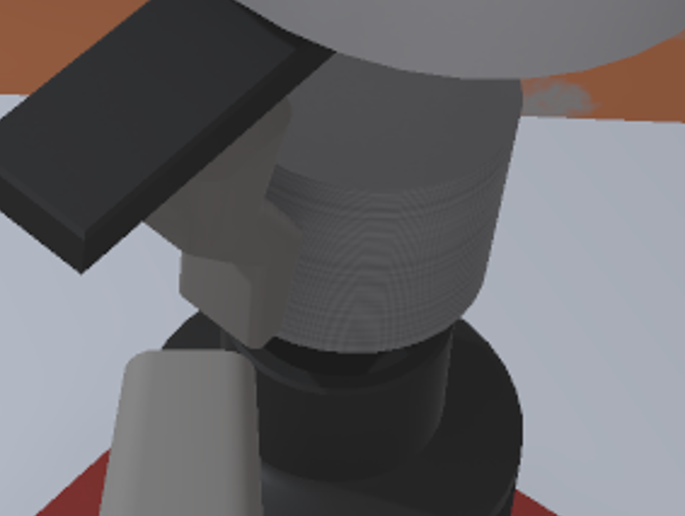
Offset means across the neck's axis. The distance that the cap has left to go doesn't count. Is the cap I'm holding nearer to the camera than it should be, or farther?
It's nearer than it should be.
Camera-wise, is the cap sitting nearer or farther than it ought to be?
nearer
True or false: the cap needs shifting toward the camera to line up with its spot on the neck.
False
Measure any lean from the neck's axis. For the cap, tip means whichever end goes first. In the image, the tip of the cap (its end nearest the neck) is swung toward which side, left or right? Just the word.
left
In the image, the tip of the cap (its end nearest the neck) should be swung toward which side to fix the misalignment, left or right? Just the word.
right
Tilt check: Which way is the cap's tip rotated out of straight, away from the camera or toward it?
The tip is rotated 2° toward the camera.
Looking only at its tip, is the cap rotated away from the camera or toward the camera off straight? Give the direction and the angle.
Toward the camera, 2°
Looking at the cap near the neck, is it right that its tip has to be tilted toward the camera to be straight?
No
